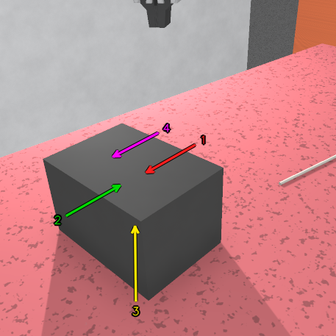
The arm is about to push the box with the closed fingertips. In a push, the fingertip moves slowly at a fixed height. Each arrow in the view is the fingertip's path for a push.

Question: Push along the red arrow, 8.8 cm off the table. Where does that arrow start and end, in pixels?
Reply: From [194, 145] to [146, 172]

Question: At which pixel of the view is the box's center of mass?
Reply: [133, 201]

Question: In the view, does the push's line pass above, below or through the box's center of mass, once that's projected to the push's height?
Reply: Below it

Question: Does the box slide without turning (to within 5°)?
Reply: No
